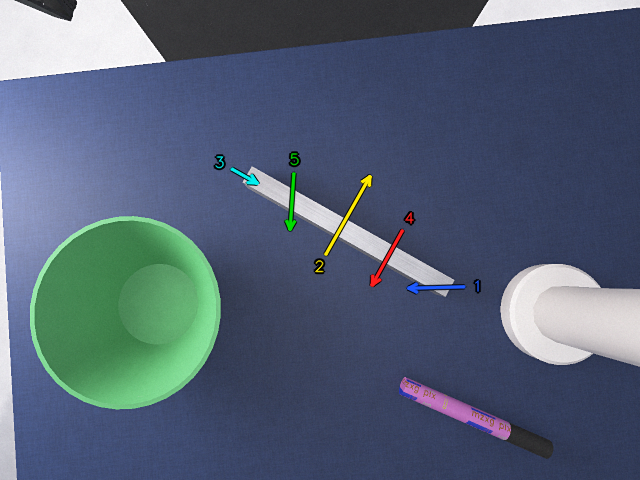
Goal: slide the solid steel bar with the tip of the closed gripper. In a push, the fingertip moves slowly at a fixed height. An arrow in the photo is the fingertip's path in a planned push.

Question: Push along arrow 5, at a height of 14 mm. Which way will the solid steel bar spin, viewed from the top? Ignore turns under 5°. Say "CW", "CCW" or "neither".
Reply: CCW
